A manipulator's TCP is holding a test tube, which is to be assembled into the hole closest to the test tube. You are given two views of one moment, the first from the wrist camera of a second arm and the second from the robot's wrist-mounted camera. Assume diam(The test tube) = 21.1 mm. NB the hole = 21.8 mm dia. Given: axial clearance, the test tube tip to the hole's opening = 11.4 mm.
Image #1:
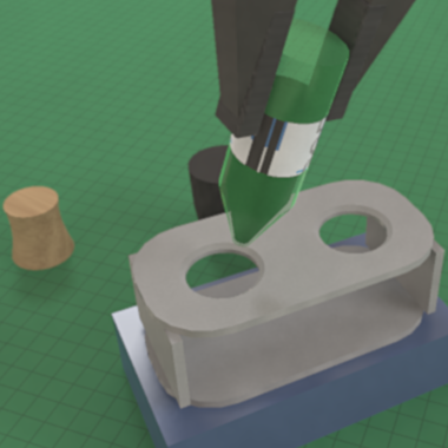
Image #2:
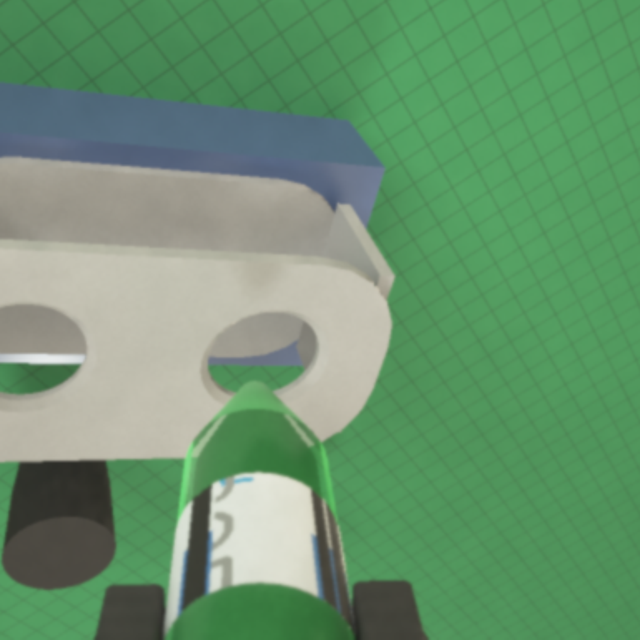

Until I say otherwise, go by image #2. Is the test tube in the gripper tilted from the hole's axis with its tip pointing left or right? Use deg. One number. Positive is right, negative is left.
8
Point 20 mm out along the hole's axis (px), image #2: (292,447)
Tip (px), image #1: (241,240)
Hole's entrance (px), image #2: (265,362)
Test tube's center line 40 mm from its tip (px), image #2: (258,594)
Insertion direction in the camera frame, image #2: [-0.20, -0.45, 0.87]
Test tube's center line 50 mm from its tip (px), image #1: (289,93)
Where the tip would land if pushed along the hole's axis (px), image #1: (243,270)
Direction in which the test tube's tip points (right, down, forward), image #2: [0.00, -0.27, 0.96]
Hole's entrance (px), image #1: (222,269)
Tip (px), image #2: (254,394)
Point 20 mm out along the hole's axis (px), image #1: (217,214)
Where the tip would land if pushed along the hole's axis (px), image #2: (242,348)
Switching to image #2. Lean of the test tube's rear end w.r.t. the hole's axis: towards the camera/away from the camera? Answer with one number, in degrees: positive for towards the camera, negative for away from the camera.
14
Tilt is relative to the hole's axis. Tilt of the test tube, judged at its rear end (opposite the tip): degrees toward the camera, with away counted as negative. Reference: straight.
14°
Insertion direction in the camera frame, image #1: [-0.01, 0.80, 0.59]
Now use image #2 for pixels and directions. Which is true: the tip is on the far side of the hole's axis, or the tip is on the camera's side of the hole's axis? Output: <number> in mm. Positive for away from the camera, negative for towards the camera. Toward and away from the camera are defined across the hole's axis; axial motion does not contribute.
-5
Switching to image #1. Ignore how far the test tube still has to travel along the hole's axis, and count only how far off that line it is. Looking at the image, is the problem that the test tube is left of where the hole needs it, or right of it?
It's right of it.
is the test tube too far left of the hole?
no
